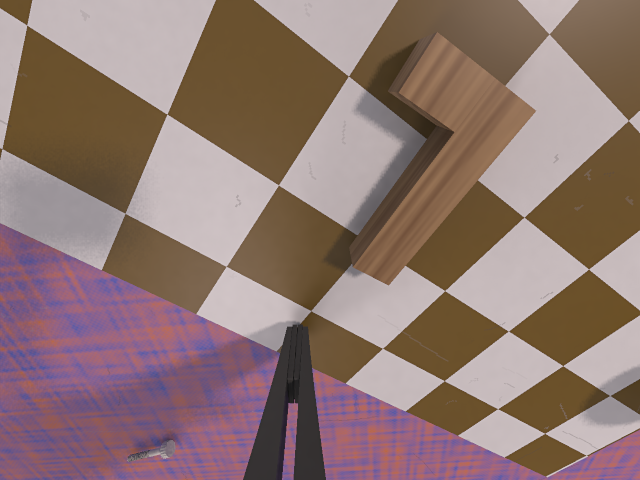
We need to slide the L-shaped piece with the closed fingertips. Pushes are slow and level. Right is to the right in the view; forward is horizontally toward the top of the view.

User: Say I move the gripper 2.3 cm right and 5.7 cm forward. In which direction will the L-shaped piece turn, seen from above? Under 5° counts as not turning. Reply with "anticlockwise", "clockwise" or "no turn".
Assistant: no turn

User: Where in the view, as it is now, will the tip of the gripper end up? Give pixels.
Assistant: (350, 232)

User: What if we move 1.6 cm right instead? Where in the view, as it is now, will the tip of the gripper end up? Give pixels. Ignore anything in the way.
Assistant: (331, 335)
